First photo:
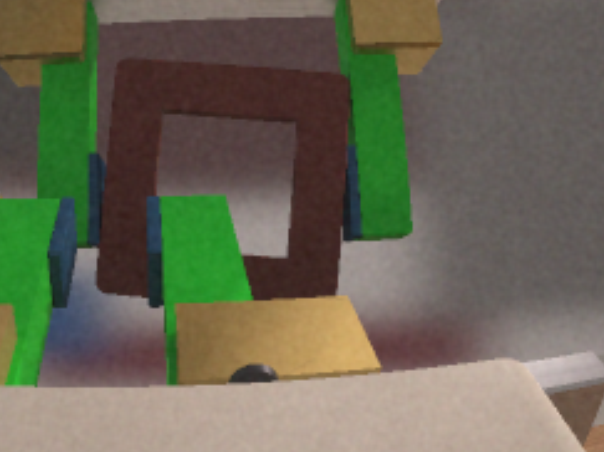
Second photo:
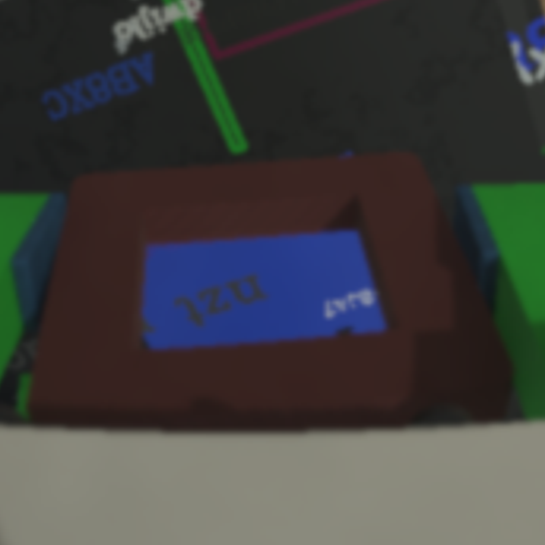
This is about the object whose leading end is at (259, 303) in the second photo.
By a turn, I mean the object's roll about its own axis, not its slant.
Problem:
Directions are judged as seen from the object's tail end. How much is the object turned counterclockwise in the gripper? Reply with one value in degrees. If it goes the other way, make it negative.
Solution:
6
